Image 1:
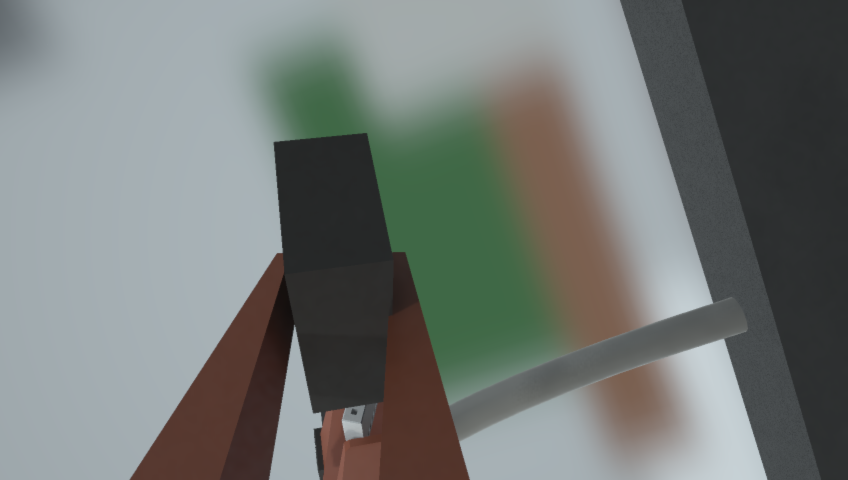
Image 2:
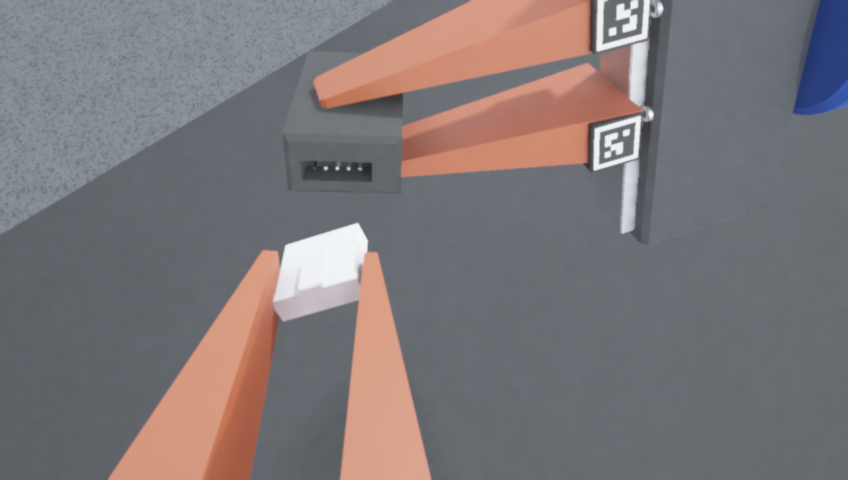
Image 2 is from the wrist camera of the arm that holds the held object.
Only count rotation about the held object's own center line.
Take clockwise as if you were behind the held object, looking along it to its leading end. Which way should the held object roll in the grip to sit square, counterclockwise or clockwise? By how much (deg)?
22 degrees clockwise

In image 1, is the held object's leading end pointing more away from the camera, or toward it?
toward

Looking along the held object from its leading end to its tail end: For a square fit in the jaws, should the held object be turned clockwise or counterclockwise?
counterclockwise

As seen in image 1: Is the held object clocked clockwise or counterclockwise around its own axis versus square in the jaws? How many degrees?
22 degrees clockwise

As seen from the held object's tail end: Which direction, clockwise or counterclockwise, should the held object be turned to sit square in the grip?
clockwise
